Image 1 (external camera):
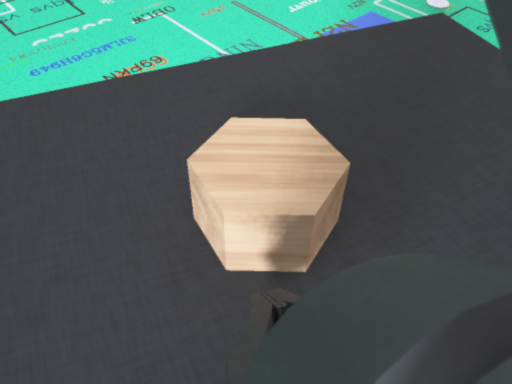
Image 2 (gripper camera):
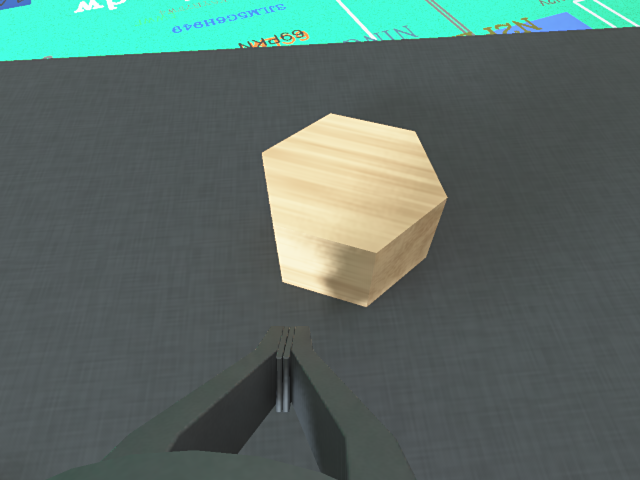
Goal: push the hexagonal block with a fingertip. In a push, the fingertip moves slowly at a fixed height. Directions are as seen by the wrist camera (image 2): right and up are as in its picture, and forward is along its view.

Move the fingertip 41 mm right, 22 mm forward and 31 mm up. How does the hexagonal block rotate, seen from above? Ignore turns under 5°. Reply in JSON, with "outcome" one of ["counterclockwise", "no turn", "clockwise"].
{"outcome": "counterclockwise"}

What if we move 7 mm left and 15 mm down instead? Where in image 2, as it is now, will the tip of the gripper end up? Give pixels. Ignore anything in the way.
[269, 394]
